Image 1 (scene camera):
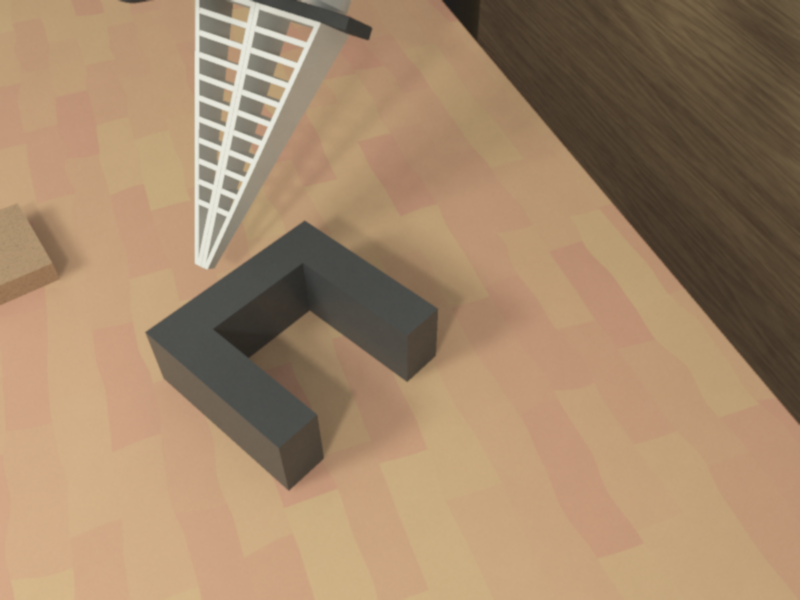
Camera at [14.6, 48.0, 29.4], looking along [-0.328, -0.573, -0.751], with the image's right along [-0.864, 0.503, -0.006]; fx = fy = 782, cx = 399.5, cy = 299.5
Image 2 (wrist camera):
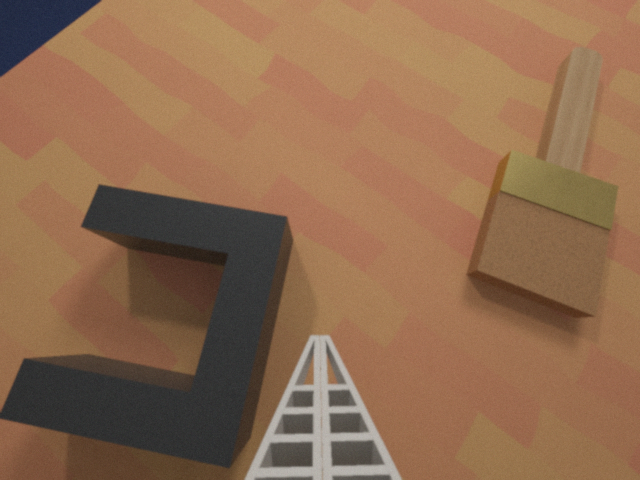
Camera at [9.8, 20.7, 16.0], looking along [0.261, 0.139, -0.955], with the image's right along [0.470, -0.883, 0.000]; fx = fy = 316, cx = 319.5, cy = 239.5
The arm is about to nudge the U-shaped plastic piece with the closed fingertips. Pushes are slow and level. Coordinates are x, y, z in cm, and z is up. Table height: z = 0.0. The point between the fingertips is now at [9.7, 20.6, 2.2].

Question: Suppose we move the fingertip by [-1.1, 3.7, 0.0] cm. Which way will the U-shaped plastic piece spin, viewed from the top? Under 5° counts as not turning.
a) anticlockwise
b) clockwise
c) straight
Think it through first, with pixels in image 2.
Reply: The push goes from [319, 341] to [230, 320].
In image 2, it goes mostly left.
The center of mass is at [191, 314]. Projected to the push's height, it's at [187, 313].
The push's line passes through the center of mass.
Pushing left, through the center of mass, slides it with almost no turn.
Answer: c
